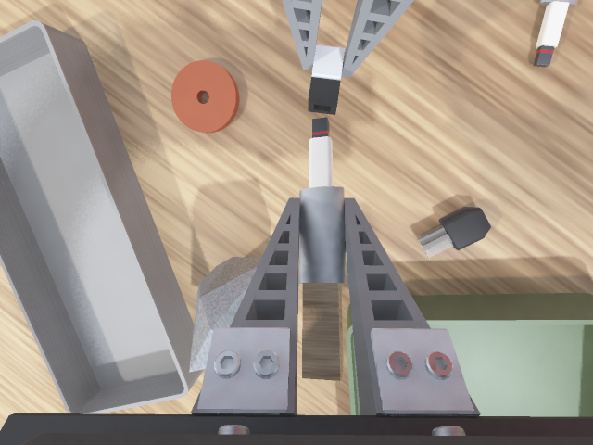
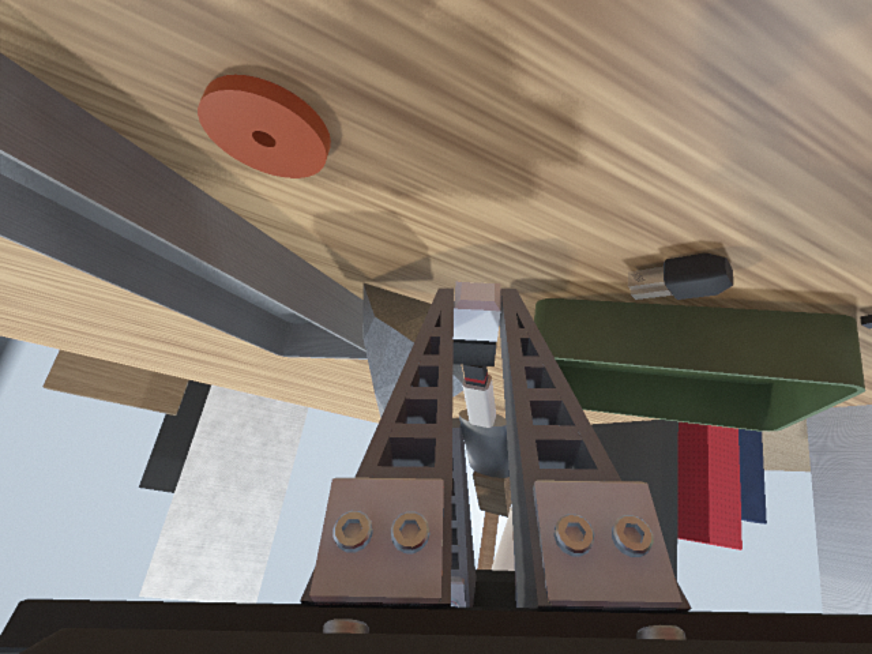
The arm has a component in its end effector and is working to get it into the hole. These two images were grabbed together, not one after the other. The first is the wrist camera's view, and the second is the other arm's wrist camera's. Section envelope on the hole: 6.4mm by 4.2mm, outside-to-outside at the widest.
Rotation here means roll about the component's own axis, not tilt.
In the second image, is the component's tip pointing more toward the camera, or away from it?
toward
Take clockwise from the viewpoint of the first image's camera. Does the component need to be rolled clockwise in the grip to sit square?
yes
